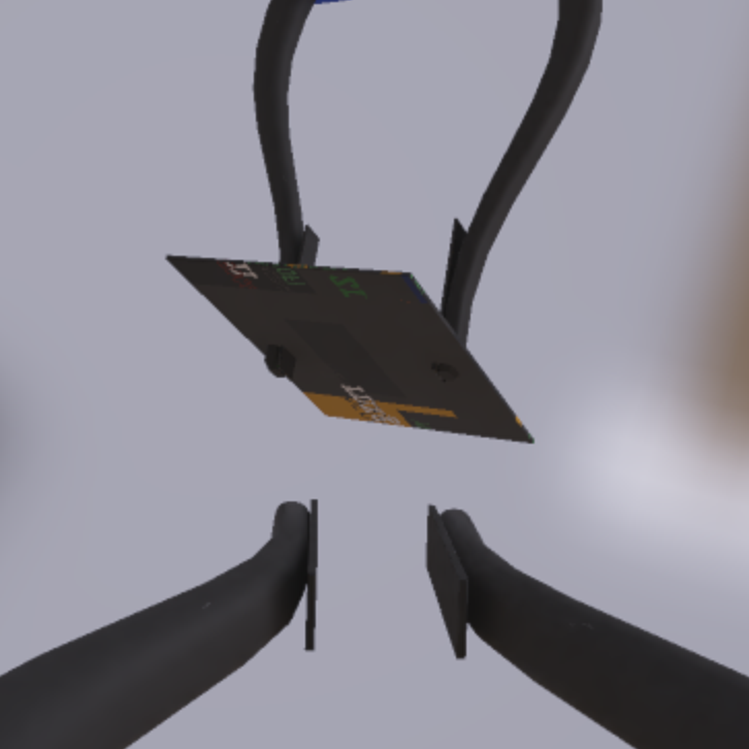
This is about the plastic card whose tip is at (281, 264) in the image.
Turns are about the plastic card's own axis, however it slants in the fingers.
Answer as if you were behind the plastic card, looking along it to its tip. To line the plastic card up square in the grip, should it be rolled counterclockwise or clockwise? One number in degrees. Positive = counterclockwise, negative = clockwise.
-6
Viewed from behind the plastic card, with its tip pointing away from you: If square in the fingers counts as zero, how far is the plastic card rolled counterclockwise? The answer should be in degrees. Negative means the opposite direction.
+6
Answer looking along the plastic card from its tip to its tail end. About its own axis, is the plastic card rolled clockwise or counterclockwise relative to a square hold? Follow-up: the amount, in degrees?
6 degrees clockwise
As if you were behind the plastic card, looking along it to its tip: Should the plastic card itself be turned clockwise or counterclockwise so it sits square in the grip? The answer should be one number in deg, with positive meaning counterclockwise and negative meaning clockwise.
-6
